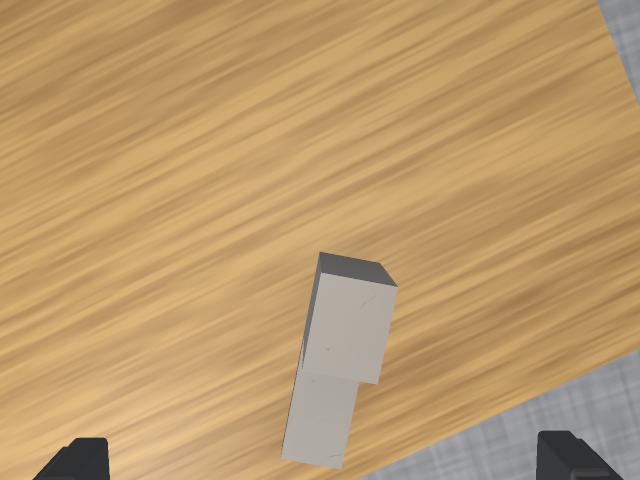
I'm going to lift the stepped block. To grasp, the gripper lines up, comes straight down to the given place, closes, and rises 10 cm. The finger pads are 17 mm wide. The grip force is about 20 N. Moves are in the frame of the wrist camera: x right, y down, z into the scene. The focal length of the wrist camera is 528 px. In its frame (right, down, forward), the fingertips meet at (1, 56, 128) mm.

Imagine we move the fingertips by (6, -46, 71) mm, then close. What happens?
It's held firmly, and lifts cleanly.

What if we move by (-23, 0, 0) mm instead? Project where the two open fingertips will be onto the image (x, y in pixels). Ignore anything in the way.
(18, 474) and (442, 467)

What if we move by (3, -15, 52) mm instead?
(180, 363) and (482, 359)

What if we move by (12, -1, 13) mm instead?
(175, 447) and (560, 441)
